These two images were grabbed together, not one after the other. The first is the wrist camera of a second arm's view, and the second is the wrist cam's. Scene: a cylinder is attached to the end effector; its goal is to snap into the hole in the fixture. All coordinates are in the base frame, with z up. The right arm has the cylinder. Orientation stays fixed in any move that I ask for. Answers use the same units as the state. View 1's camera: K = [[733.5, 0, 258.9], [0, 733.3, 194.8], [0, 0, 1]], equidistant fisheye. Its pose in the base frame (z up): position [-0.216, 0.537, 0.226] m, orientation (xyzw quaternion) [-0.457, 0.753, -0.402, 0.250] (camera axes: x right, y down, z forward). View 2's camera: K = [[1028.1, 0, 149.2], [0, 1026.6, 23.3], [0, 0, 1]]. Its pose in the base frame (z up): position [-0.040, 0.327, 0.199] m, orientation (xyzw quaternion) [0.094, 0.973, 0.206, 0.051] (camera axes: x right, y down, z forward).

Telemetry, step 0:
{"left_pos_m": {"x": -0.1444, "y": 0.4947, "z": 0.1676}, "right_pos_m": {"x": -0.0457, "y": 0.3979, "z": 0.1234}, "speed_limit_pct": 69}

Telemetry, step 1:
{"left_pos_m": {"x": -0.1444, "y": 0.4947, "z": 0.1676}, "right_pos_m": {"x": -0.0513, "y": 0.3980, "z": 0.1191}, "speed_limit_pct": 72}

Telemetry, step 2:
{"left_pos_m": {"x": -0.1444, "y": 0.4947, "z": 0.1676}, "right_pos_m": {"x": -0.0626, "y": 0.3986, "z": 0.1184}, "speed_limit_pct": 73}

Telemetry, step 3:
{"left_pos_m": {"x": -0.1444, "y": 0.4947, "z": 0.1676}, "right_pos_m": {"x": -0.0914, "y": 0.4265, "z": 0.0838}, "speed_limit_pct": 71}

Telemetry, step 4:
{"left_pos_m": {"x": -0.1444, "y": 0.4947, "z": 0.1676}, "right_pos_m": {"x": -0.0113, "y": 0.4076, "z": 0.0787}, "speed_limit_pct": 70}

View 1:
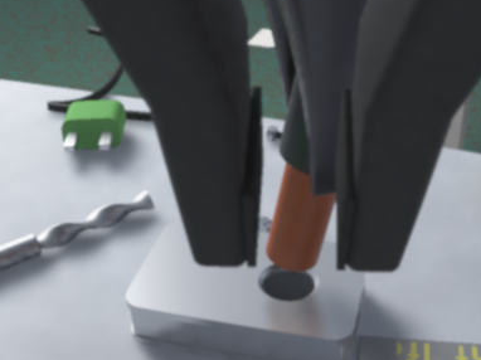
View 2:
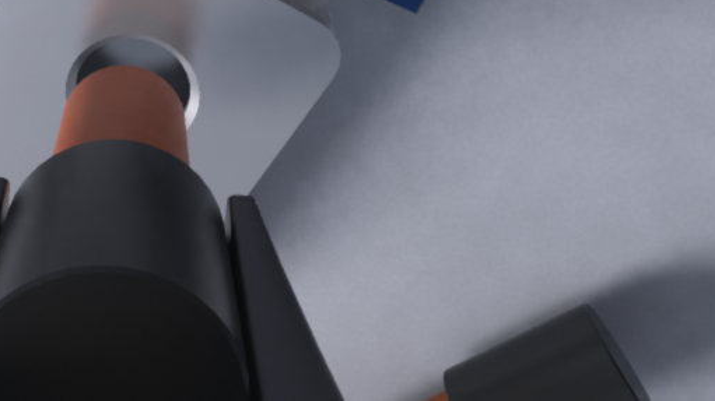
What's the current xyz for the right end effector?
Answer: {"x": -0.0113, "y": 0.4076, "z": 0.0787}
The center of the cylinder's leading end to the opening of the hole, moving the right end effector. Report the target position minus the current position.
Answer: {"x": -0.0001, "y": 0.0015, "z": -0.0141}
